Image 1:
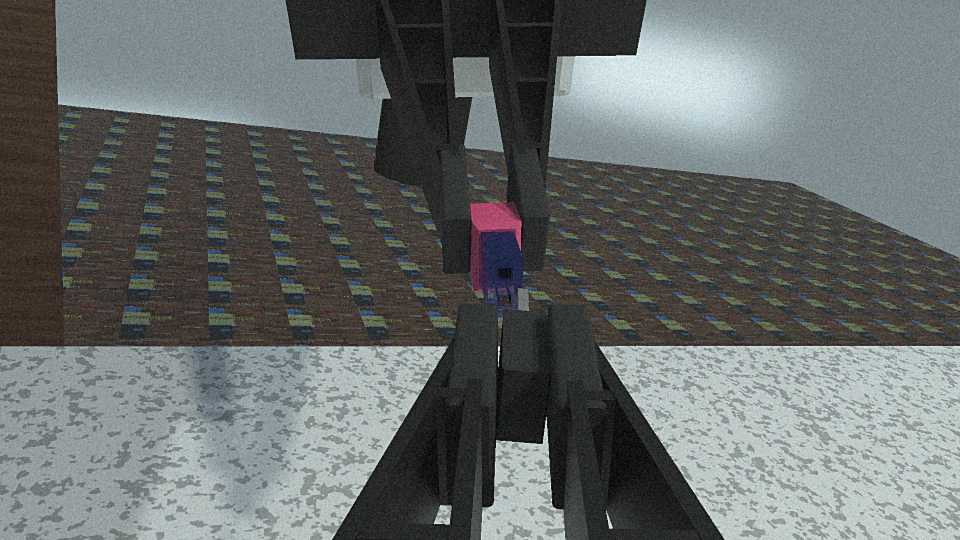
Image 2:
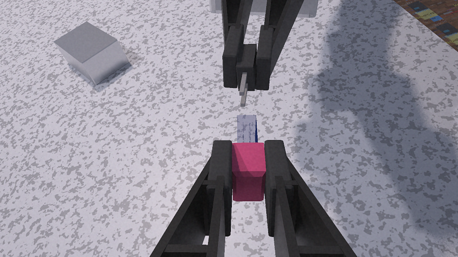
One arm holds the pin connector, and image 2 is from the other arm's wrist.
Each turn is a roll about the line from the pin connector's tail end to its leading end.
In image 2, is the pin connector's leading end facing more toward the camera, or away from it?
Toward
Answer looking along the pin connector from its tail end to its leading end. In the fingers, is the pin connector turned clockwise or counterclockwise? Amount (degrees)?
4° clockwise
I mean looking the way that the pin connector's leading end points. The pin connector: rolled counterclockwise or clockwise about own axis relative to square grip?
Clockwise
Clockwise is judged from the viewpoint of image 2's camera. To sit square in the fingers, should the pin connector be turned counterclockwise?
No
